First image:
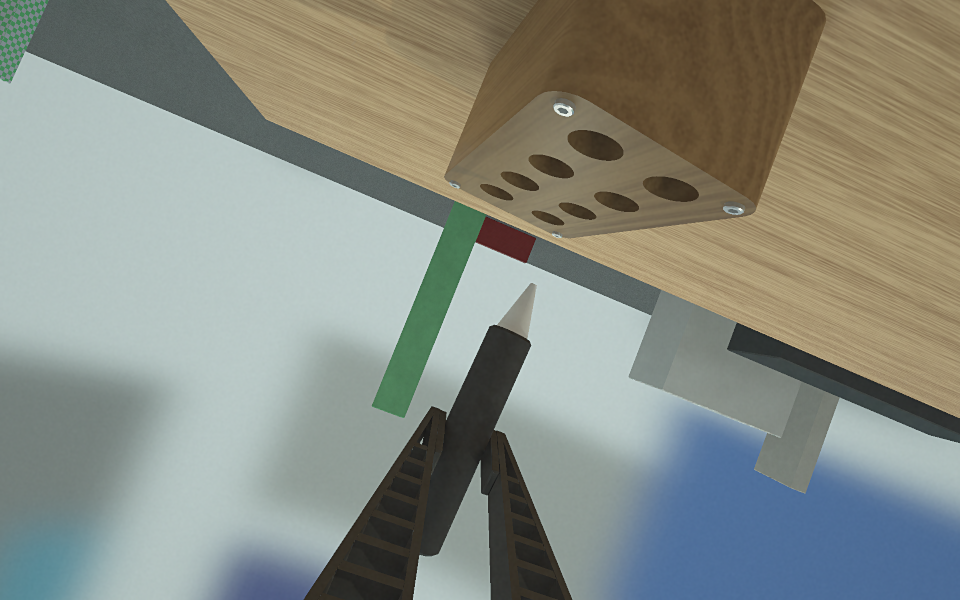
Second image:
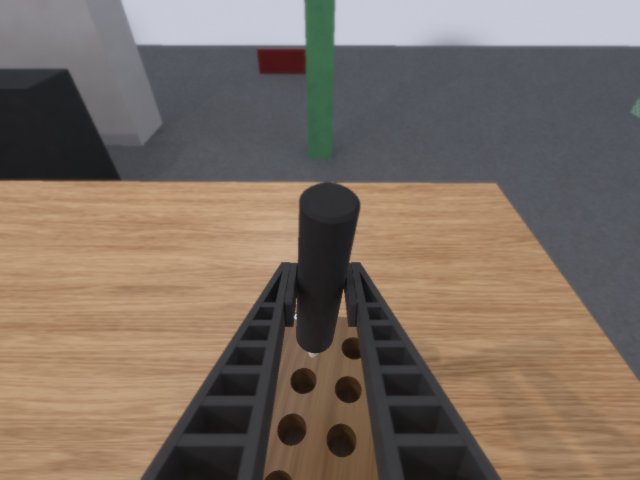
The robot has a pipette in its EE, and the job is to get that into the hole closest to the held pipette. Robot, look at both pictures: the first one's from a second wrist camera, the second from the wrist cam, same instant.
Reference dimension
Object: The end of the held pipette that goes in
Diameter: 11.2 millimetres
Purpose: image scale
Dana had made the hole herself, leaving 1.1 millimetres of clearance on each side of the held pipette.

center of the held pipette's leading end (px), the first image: [533, 284]
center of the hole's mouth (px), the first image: [577, 211]
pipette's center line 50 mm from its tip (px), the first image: [469, 425]
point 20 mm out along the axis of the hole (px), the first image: [555, 265]
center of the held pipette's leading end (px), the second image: [312, 355]
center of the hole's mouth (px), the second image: [303, 380]
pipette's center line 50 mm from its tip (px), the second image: [319, 290]
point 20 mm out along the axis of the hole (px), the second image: [301, 361]
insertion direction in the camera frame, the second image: [0.00, 0.74, 0.68]
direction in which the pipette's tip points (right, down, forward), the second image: [-0.07, 0.68, 0.73]
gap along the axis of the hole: 29 mm
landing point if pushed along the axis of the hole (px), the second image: [313, 384]
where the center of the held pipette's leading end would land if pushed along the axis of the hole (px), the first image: [565, 204]
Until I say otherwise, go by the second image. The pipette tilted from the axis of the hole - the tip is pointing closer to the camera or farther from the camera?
farther
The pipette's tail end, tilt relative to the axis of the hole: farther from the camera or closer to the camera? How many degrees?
closer, 5 degrees
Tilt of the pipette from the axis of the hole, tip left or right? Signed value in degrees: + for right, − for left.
-3
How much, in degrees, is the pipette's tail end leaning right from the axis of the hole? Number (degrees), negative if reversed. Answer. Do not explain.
3
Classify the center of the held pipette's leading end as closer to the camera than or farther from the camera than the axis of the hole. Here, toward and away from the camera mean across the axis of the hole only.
closer
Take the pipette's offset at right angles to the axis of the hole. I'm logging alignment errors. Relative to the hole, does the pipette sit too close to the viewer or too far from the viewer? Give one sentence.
It sits too close to the viewer.
